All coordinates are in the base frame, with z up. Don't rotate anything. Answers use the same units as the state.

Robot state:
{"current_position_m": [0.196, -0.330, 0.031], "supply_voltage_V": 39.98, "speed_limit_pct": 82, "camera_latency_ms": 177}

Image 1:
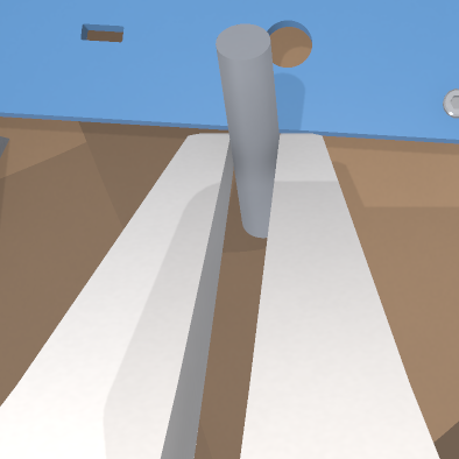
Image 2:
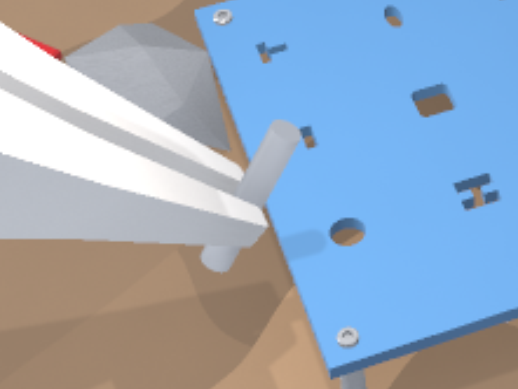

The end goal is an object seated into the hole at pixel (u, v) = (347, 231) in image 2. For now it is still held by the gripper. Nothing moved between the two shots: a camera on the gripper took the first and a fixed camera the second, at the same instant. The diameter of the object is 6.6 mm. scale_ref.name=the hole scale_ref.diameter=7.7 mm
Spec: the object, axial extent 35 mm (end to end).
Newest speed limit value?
82%

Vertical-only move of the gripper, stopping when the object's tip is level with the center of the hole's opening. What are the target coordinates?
[0.196, -0.330, 0.029]
